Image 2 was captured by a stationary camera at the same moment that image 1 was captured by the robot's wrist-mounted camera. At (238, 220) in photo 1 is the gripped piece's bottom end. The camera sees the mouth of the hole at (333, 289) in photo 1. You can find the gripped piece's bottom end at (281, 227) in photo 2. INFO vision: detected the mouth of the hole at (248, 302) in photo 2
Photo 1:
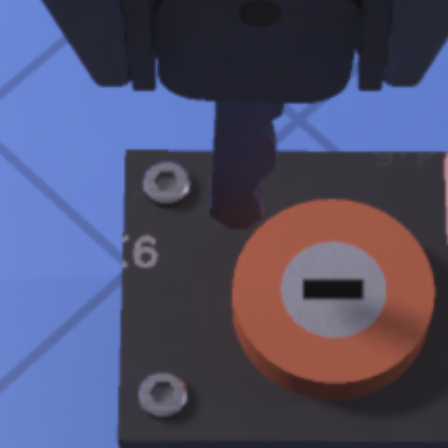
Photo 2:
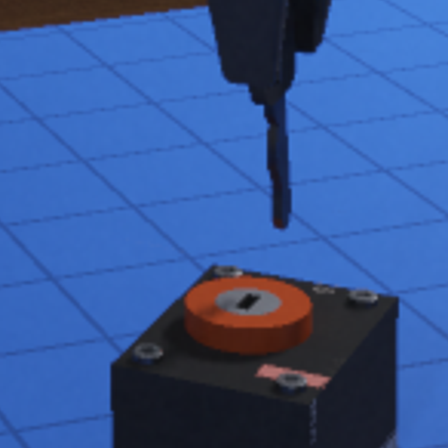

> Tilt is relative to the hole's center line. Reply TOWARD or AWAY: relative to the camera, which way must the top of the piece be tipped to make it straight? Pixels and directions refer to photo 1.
AWAY
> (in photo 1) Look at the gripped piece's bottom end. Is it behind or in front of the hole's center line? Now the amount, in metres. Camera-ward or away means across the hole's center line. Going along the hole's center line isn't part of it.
behind, 0.0020 m
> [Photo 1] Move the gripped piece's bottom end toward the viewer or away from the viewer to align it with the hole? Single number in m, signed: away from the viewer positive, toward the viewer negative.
-0.0020
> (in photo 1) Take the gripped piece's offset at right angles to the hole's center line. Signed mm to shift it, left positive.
-11.7 mm
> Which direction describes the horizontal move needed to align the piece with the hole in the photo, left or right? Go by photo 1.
Right
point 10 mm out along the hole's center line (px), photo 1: (339, 250)
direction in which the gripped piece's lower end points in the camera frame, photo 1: [-0.06, 0.24, 0.97]
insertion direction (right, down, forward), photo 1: [-0.01, 0.28, 0.96]
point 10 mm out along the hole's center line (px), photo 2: (247, 254)
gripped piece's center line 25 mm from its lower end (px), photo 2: (274, 109)
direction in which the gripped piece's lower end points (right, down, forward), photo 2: [0.10, 0.97, 0.22]
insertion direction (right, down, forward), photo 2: [0.04, 0.98, 0.20]
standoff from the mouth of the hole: 0.0118 m
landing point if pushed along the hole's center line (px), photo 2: (281, 282)
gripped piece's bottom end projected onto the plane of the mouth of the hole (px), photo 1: (238, 268)
